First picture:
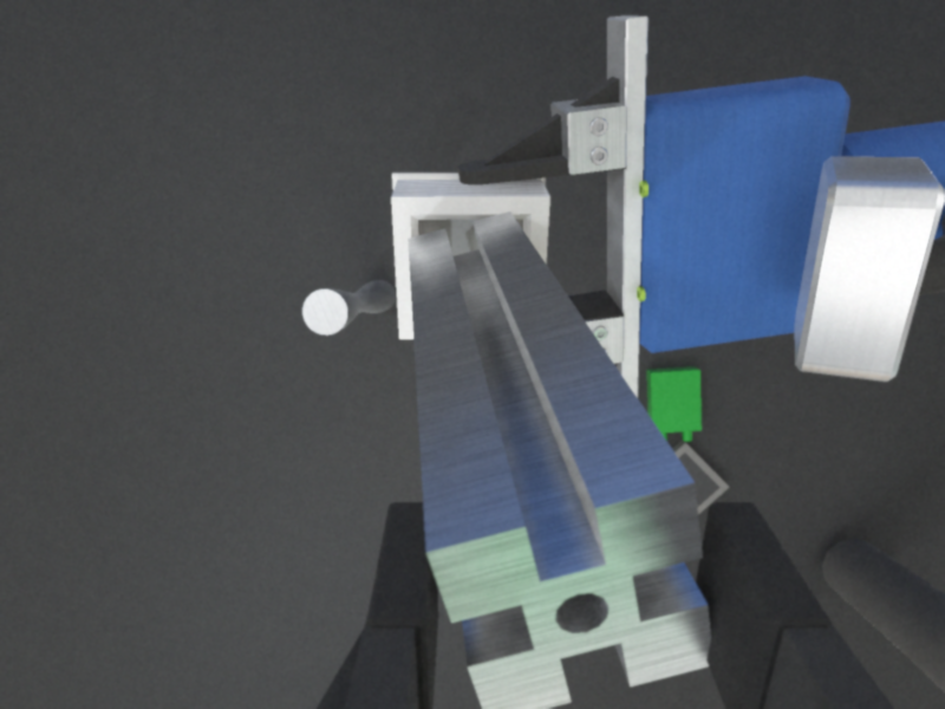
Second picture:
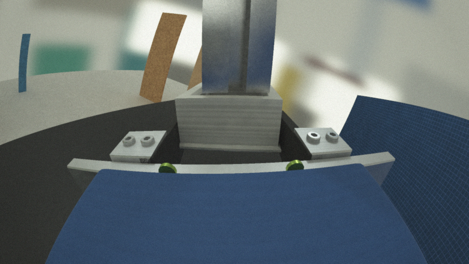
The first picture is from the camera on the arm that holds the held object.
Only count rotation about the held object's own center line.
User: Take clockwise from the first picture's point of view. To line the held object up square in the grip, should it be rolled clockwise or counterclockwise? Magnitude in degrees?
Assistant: 14° clockwise
